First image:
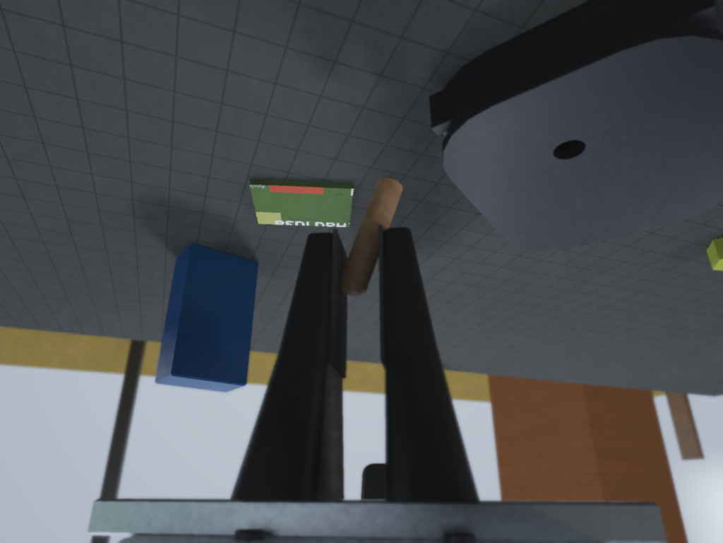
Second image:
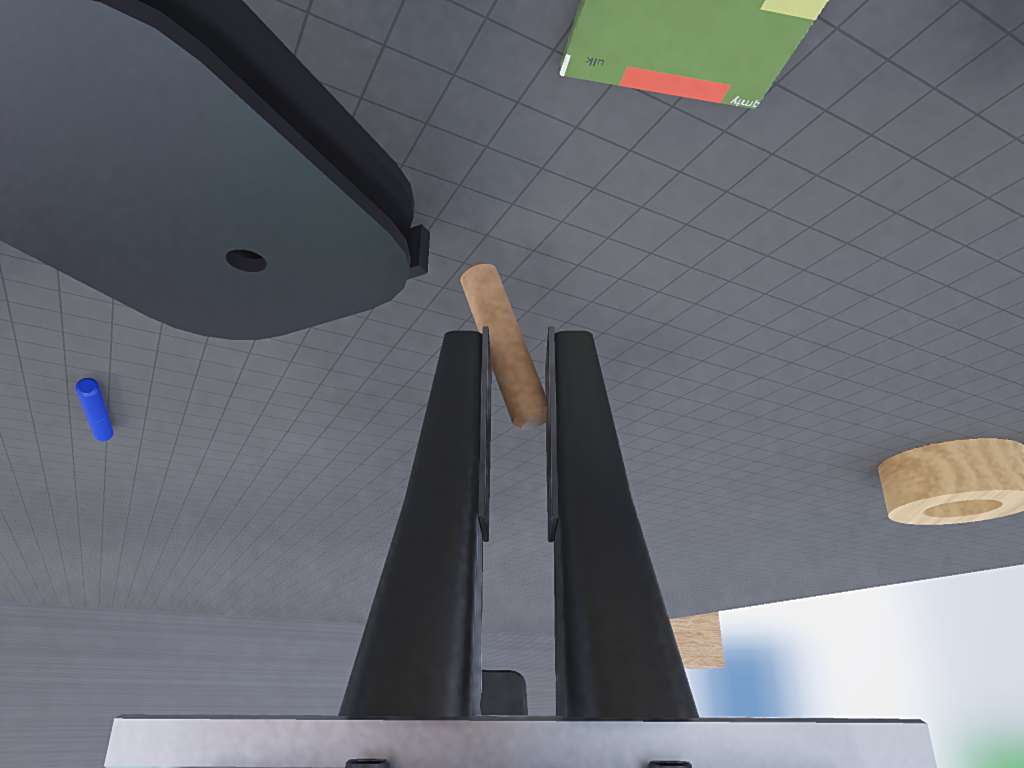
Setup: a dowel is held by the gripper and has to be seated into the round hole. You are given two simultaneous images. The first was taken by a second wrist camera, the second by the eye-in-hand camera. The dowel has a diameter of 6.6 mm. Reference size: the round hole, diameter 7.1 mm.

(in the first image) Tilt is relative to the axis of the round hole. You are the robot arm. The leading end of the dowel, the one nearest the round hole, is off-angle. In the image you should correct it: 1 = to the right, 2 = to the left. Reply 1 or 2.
2

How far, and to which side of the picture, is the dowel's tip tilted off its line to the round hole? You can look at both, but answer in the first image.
19° to the right
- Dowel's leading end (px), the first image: [391, 181]
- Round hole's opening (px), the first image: [569, 150]
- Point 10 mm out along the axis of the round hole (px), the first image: [577, 186]
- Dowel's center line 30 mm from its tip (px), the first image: [350, 291]
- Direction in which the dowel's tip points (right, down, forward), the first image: [0.33, -0.88, 0.36]
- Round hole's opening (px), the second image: [246, 261]
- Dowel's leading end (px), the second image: [476, 270]
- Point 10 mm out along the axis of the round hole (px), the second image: [237, 309]
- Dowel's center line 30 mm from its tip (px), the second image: [534, 422]
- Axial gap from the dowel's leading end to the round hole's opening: 3.5 mm
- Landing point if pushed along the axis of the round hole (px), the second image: [477, 253]
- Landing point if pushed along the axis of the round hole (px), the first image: [390, 170]

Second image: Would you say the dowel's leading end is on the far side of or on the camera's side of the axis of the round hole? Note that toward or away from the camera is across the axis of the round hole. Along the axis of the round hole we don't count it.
Camera's side

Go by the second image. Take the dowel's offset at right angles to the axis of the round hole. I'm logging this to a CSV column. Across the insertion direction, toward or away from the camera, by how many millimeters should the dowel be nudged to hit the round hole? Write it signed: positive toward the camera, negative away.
-12.8

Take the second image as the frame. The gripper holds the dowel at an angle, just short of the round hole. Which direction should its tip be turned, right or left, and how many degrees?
Right, 18 degrees
